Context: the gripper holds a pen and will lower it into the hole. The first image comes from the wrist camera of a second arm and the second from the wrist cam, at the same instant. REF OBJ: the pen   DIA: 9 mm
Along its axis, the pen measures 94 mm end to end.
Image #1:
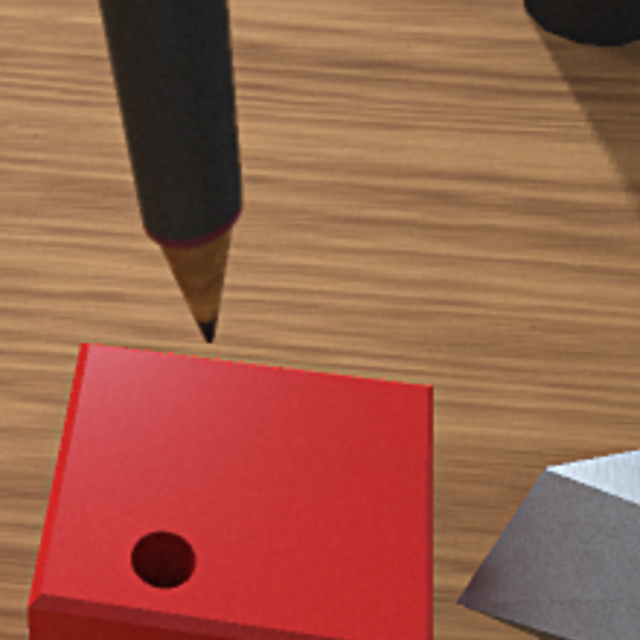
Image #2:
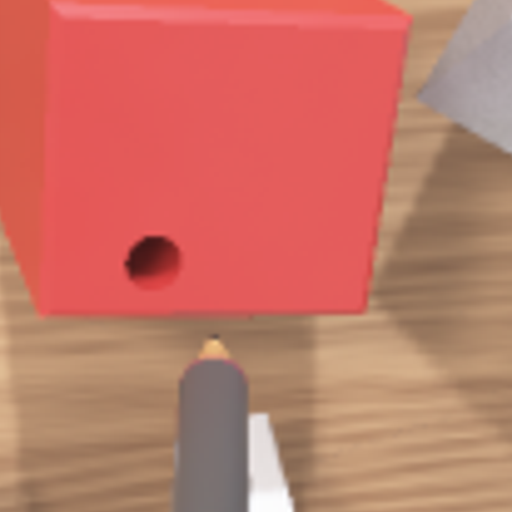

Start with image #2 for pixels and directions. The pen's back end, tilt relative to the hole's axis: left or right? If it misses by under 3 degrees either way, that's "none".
left

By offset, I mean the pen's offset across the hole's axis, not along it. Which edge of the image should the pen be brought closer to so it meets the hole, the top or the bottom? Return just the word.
bottom

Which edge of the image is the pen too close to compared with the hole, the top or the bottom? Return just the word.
top

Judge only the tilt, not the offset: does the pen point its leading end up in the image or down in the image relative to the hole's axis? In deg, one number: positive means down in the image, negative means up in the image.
0
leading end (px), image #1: x=209, y=340
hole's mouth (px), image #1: x=163, y=559
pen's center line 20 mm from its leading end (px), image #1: x=187, y=177
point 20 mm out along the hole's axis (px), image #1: x=182, y=481
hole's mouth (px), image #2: x=153, y=263
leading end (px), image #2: x=214, y=337
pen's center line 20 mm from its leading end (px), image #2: x=213, y=398
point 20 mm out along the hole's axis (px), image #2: x=181, y=307
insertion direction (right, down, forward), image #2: [-0.22, -0.53, 0.82]
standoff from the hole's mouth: 40.8 mm
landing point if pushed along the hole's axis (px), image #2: x=153, y=241
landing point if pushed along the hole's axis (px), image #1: x=164, y=537
